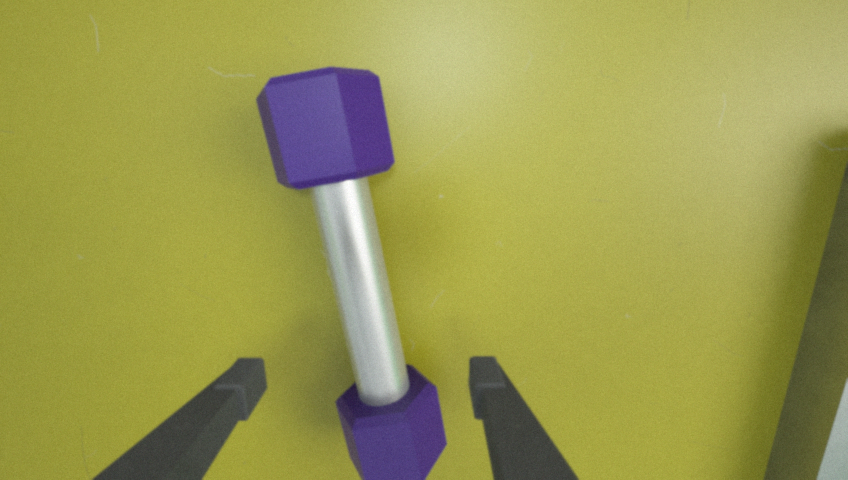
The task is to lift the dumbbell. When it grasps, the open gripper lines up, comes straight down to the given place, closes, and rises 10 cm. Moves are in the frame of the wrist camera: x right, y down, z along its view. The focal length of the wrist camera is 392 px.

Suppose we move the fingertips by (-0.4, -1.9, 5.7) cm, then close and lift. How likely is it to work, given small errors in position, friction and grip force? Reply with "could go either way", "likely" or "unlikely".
could go either way

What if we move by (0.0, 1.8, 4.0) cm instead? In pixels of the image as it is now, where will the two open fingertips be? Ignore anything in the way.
(305, 384) and (456, 383)

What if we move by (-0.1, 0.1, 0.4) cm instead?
(268, 371) and (463, 370)

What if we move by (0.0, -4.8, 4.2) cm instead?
(307, 221) and (456, 220)

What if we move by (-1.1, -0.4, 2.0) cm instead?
(259, 341) and (432, 340)

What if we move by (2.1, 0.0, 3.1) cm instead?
(353, 345) and (513, 344)

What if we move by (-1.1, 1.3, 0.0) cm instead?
(231, 417) and (433, 416)

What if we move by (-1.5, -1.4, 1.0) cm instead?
(234, 321) and (420, 320)

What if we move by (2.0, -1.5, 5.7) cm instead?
(362, 295) and (499, 294)
